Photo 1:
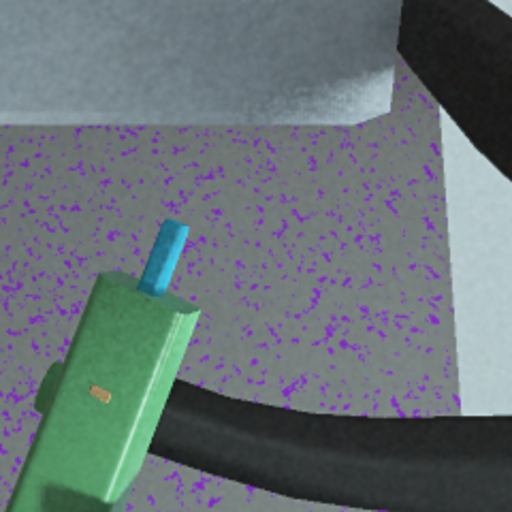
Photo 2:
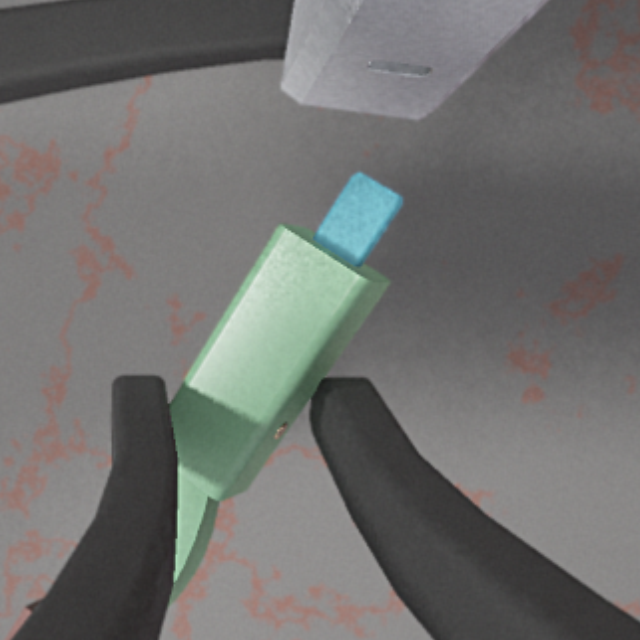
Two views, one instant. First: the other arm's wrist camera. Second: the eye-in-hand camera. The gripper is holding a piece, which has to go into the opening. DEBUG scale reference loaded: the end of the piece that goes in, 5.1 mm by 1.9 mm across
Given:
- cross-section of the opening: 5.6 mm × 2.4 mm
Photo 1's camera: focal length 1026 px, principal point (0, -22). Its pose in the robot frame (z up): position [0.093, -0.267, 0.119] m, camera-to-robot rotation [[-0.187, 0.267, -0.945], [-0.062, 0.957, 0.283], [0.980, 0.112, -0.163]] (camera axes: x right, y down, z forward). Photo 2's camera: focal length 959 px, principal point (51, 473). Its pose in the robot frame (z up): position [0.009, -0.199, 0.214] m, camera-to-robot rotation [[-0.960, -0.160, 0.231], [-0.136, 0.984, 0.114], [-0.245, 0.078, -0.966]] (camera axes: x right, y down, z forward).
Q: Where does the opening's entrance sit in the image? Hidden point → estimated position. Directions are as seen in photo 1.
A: (121, 95)
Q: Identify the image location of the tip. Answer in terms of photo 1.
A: (177, 222)
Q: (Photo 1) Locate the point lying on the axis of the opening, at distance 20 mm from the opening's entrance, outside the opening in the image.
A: (114, 285)
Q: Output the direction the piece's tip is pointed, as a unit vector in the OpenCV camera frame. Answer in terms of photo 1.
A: [0.38, -0.92, 0.09]
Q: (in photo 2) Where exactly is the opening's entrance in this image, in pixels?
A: (399, 69)
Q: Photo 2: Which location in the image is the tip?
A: (380, 184)
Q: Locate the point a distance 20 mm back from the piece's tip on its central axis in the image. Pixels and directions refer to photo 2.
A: (259, 370)
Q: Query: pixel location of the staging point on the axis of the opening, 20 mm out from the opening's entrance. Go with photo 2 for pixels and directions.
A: (363, 281)
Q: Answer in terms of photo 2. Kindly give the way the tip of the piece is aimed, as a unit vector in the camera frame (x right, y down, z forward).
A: [0.44, -0.78, -0.44]
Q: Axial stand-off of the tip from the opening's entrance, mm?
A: 12 mm
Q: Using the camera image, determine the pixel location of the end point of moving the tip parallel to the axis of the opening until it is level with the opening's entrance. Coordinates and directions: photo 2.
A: (404, 43)
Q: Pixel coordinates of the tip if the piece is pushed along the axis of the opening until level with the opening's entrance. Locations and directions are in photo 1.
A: (183, 100)
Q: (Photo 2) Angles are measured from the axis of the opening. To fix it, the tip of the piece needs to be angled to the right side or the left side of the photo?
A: It needs to be angled to the left side.
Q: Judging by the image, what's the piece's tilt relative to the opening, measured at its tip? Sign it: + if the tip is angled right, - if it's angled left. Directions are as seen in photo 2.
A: 25°
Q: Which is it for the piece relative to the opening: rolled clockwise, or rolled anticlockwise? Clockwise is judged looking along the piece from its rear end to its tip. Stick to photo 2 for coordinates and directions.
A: Anticlockwise
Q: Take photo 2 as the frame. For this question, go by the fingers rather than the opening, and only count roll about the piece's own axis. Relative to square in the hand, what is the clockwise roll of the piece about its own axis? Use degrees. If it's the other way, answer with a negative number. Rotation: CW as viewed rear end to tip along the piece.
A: -35
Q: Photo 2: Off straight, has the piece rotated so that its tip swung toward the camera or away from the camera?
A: Toward the camera
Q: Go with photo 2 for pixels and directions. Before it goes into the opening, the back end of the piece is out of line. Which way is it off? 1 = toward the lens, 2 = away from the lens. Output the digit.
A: 2
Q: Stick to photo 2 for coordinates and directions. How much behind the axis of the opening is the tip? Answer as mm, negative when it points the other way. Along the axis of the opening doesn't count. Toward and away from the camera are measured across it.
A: -6
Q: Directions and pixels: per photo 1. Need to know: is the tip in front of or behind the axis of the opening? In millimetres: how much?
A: 0 mm
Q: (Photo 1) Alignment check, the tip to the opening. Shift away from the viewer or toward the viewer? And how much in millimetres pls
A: 0 mm
